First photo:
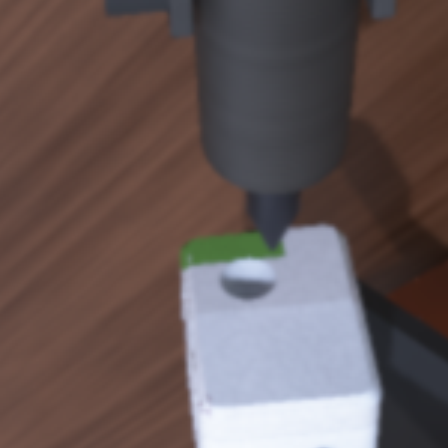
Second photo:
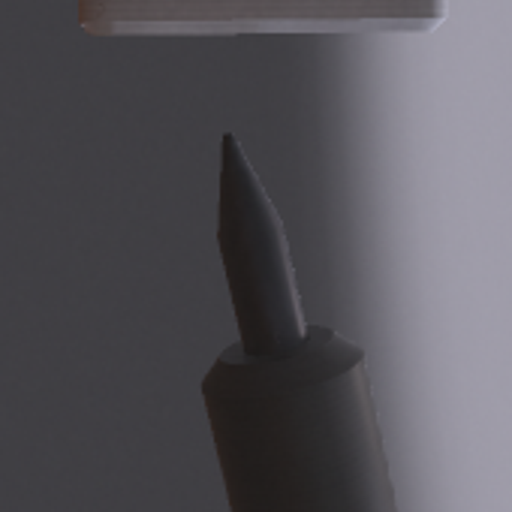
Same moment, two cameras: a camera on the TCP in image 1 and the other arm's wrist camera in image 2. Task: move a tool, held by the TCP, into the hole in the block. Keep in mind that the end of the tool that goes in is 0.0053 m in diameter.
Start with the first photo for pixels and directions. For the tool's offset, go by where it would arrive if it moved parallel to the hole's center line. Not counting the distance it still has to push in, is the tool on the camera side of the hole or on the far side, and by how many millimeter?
On the camera side, 3.1 mm.

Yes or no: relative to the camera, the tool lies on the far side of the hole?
No

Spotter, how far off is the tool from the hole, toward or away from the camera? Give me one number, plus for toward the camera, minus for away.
+3.1 mm

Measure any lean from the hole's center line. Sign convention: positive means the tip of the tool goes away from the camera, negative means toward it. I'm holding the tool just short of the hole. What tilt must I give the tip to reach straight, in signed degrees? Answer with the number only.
-13.4

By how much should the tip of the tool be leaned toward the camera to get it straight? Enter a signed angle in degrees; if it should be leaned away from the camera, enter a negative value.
13.4°

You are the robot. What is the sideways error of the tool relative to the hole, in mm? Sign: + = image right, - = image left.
+2.6 mm

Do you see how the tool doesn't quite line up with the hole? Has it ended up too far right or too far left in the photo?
It's ended up too far right.
